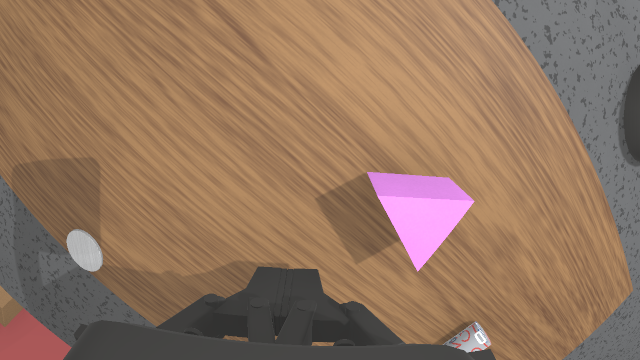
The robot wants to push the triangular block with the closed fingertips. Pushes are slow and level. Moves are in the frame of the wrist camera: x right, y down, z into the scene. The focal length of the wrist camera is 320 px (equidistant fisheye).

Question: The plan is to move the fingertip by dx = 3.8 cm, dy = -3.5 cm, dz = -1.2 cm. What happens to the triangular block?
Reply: It slides, and turns clockwise by about 35° (seen from above).

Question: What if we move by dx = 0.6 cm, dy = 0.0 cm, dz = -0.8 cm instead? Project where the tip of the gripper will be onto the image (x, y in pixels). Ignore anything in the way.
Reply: (302, 286)
